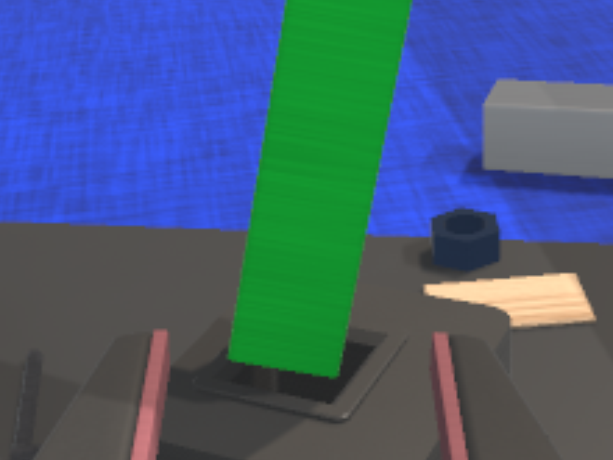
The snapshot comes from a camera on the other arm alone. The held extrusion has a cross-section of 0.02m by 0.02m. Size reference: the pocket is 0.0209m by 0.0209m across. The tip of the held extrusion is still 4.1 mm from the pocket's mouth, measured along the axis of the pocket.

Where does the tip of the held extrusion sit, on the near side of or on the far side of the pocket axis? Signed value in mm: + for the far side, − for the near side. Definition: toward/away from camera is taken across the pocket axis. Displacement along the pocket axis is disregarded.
-3
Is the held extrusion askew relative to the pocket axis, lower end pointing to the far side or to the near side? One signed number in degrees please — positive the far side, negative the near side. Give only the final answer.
-9.4
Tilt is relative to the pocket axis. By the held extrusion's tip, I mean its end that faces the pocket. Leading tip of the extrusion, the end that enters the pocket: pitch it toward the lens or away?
Away
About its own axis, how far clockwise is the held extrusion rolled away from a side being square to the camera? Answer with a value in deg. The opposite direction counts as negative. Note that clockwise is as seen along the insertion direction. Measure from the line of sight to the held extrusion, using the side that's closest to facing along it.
-2.2
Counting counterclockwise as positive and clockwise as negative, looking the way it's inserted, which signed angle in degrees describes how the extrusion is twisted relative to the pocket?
24.4°
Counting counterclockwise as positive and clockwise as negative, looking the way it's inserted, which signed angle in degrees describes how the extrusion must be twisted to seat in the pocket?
-24.4°
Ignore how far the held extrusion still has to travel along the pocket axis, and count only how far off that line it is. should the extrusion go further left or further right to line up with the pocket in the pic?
further right
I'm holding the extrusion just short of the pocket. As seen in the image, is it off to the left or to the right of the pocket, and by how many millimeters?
To the left, 3 mm
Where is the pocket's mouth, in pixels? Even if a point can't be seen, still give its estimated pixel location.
(302, 356)
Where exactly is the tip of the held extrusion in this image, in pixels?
(284, 347)
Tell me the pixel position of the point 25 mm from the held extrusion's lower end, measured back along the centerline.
(307, 219)
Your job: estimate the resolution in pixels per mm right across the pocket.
5.3
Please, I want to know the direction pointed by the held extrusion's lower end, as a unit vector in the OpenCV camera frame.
[-0.16, 0.92, 0.35]
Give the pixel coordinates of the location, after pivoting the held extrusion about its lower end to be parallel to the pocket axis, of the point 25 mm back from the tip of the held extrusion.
(272, 227)
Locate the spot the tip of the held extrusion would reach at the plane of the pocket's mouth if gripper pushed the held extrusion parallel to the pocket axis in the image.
(286, 366)
